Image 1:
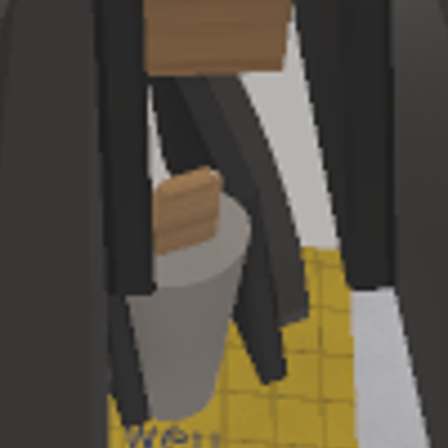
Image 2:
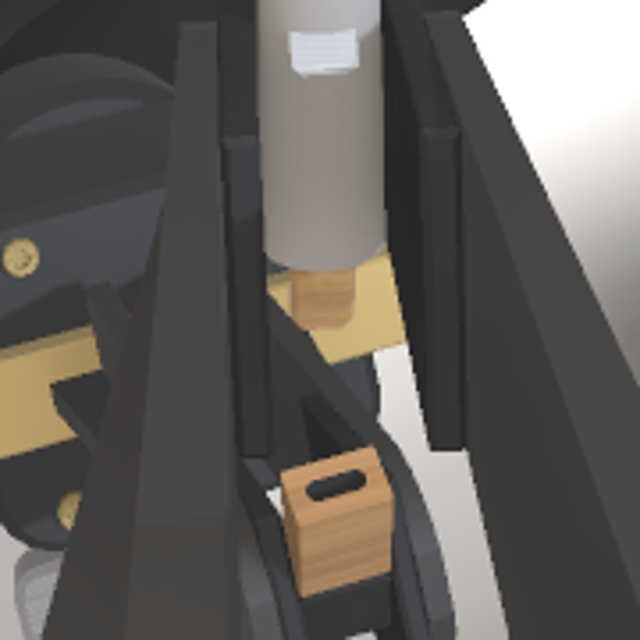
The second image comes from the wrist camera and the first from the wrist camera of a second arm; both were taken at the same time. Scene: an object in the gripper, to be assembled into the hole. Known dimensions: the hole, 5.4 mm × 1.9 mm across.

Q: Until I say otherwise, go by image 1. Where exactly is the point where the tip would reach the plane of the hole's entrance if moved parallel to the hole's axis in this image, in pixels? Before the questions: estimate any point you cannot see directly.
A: [194, 44]
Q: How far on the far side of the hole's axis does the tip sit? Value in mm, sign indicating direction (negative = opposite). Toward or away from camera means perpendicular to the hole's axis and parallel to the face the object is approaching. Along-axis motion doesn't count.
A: -0.8
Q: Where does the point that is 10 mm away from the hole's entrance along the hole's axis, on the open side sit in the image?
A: [204, 96]
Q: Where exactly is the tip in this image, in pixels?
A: [187, 181]
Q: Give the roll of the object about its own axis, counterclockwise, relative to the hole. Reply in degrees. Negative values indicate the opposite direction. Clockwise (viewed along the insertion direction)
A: -15
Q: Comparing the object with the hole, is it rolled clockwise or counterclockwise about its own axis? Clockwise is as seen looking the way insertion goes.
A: Clockwise
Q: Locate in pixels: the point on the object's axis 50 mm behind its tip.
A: [176, 388]
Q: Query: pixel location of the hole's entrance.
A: [208, 33]
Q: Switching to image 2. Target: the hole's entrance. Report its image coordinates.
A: [336, 485]
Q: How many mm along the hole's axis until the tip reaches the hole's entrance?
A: 23.3 mm
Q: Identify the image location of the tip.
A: [322, 323]
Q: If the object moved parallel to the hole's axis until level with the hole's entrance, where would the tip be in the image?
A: [323, 481]
